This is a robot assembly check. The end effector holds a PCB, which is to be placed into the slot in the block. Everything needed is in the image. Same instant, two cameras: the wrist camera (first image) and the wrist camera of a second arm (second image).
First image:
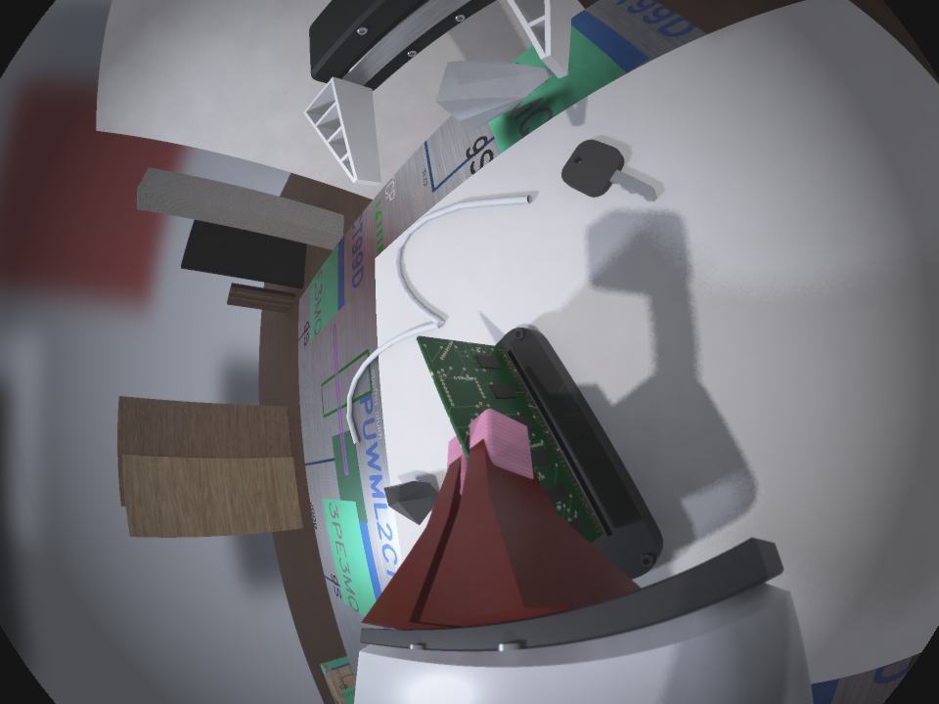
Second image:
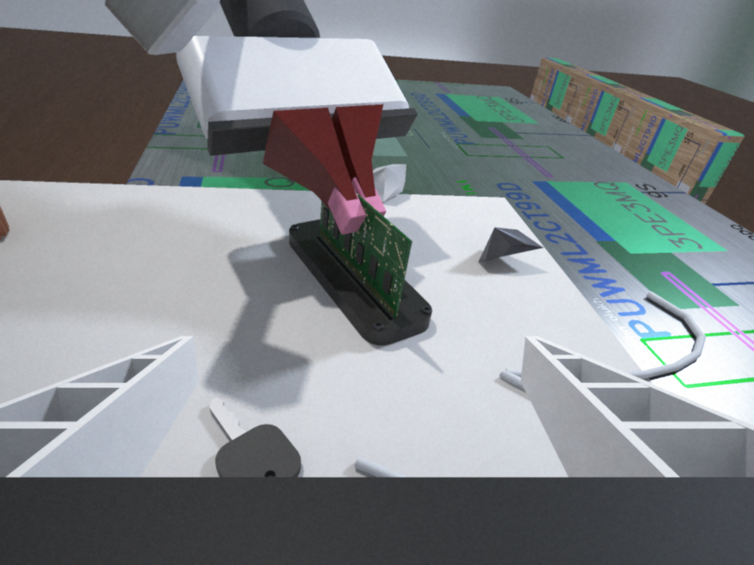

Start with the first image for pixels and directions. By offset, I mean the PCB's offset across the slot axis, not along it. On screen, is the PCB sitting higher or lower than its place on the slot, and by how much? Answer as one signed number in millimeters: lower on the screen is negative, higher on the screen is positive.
+1.8 mm
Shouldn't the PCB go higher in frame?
No
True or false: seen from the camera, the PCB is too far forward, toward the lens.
False
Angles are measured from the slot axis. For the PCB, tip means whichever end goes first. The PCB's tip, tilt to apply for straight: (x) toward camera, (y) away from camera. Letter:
y
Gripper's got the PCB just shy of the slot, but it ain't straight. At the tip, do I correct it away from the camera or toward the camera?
Away
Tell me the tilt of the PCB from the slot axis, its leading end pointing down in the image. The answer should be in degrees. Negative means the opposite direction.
0
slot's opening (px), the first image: (557, 437)
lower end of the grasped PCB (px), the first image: (549, 434)
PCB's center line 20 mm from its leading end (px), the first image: (518, 441)
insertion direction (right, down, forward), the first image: [0.71, 0.09, 0.70]
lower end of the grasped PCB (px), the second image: (353, 271)
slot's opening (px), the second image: (350, 273)
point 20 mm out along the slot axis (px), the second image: (352, 243)
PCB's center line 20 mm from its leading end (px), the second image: (357, 240)
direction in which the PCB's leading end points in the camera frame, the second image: [-0.13, 0.81, 0.58]
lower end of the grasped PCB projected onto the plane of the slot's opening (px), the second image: (353, 275)
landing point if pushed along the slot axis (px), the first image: (553, 433)
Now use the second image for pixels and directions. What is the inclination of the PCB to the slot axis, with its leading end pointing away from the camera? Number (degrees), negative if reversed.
-1
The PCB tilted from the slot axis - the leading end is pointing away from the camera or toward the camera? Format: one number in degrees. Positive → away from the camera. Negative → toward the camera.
-1
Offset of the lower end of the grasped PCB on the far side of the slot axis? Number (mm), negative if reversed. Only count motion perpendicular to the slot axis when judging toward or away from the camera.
-1.5
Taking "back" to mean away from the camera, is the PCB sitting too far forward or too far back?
too far forward
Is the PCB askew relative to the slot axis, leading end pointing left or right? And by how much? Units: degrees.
left, 2°
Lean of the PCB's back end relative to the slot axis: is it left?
no
